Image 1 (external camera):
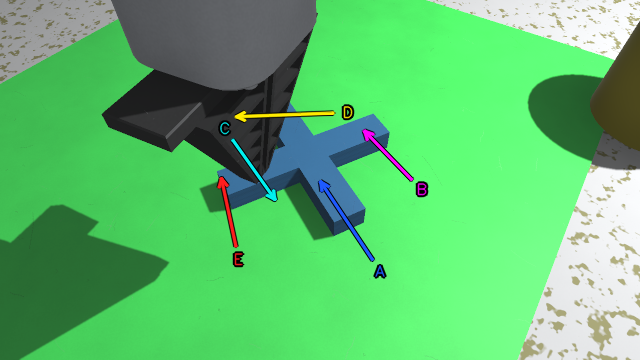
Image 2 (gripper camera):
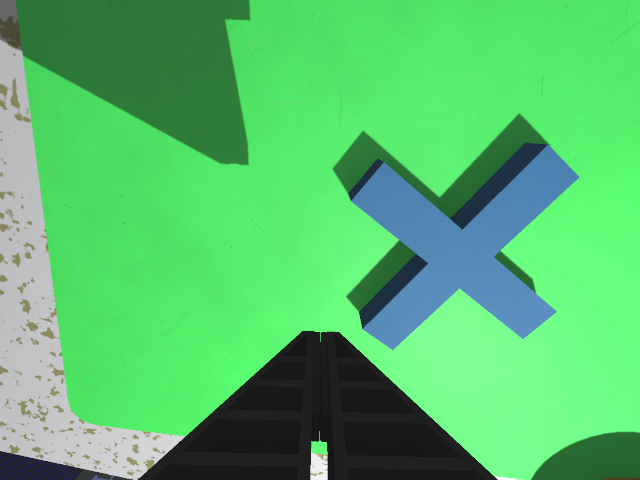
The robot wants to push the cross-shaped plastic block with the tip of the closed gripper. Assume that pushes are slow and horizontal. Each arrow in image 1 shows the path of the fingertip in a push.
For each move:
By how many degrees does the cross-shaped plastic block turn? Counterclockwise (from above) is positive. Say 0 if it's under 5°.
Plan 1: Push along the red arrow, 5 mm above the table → -24
